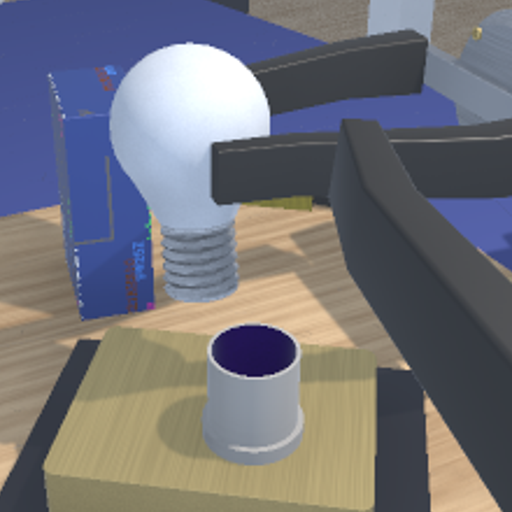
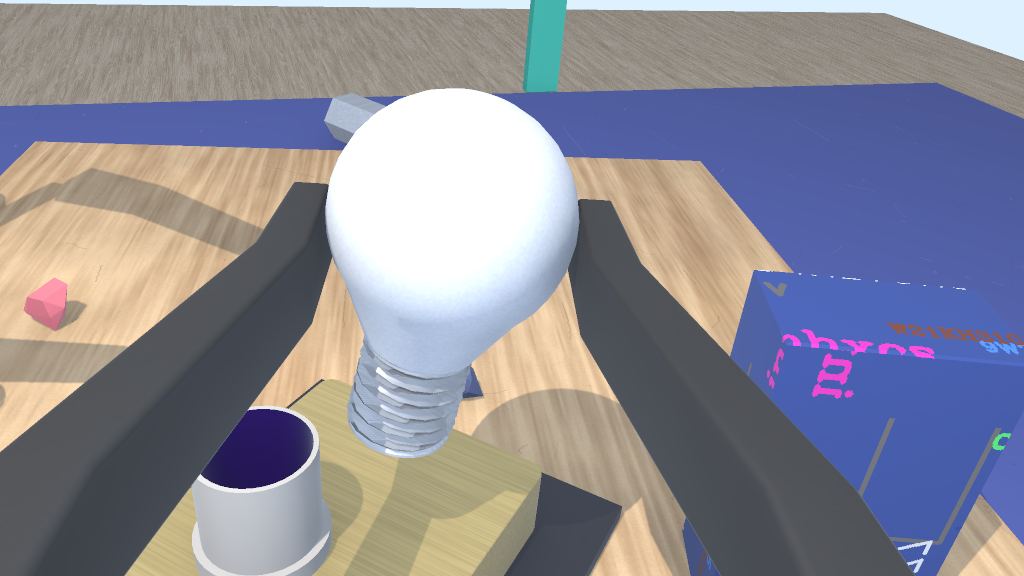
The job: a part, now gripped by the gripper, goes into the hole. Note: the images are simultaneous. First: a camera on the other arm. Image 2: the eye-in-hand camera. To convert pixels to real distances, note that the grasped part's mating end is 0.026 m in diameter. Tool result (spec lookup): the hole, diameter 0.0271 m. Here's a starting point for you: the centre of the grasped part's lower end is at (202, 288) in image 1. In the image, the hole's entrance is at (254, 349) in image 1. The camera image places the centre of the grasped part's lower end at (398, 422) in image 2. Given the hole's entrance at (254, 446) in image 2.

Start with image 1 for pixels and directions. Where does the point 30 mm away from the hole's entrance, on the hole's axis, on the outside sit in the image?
(255, 268)

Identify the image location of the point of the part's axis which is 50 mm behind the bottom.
(191, 146)

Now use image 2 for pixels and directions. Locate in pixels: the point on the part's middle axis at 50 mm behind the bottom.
(445, 246)

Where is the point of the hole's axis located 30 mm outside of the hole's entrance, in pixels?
(243, 341)

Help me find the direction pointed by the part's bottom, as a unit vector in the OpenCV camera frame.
[-0.27, 0.83, 0.49]

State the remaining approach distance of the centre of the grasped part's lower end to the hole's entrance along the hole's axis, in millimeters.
3.9 mm

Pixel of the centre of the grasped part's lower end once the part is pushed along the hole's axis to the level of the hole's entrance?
(398, 434)

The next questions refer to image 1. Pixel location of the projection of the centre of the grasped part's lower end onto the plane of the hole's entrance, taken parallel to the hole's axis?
(202, 298)

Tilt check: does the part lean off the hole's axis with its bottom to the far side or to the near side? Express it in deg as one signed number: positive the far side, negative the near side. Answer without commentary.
-10

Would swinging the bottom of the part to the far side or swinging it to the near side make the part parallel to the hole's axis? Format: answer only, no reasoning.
far side

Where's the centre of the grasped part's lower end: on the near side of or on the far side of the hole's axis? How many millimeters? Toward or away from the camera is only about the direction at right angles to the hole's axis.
far side, 29.0 mm

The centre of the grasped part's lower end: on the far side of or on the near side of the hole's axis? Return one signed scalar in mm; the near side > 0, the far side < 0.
-29.0

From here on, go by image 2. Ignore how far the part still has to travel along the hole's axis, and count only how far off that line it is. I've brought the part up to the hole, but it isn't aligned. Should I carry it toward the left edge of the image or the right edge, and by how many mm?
The left edge, 33.7 mm
